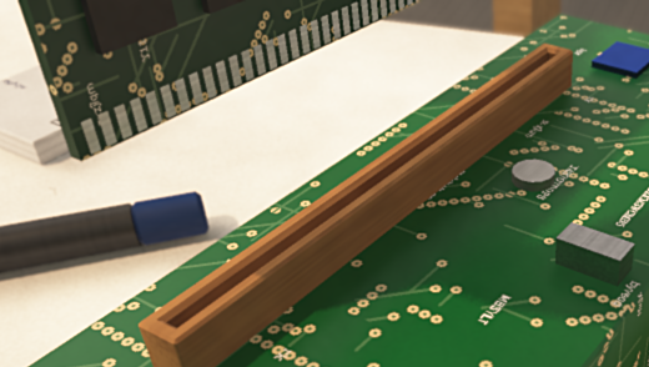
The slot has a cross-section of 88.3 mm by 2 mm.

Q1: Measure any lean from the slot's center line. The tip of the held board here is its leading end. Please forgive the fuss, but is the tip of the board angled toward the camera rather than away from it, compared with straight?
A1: Yes
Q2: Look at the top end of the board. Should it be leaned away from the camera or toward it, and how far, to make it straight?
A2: Toward the camera, 2 degrees
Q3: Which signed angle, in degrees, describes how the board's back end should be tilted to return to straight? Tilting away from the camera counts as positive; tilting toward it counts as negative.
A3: -2°
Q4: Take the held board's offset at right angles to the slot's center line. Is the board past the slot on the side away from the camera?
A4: Yes
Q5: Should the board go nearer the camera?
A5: Yes
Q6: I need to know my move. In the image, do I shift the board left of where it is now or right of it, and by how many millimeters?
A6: Right of it, 5.5 mm
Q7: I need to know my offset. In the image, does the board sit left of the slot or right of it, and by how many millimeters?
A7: Left of it, 5.5 mm
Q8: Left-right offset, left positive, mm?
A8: 5.5 mm
